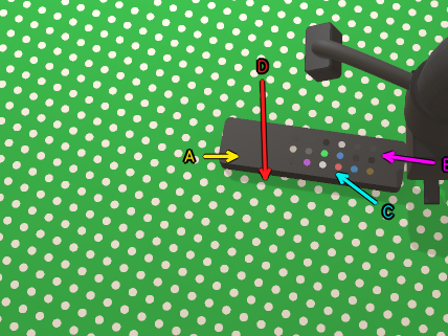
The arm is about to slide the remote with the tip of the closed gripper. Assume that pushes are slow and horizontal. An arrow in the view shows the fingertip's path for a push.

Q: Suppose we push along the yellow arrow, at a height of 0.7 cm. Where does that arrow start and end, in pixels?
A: From [204, 156] to [236, 156]

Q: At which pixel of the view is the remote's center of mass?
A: [312, 155]

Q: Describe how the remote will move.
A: It slides along with almost no turn.
